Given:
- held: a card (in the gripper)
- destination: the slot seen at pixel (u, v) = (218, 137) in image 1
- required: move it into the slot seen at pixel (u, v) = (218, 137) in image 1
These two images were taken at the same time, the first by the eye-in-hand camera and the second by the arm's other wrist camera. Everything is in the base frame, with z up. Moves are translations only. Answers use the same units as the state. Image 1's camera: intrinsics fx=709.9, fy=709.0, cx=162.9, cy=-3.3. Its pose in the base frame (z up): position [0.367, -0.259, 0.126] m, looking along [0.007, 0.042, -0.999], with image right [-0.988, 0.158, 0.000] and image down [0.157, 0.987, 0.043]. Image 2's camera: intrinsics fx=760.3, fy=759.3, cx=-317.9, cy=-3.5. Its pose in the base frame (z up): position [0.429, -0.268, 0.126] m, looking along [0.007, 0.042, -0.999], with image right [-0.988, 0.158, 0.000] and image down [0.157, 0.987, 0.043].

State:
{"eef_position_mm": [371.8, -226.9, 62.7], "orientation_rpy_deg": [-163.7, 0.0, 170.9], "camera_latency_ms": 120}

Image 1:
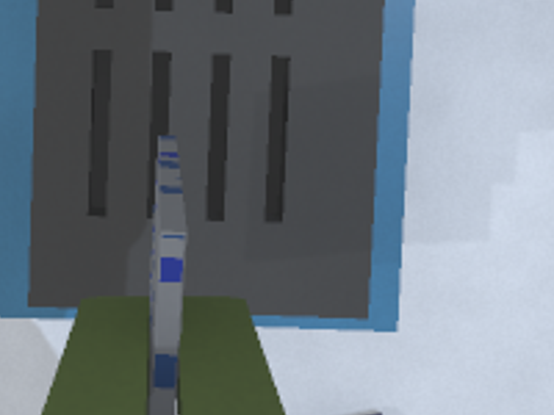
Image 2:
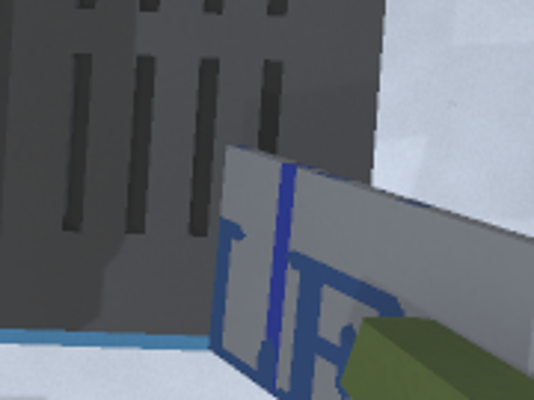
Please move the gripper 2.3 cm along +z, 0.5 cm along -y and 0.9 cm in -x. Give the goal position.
[362.8, -231.9, 85.7]
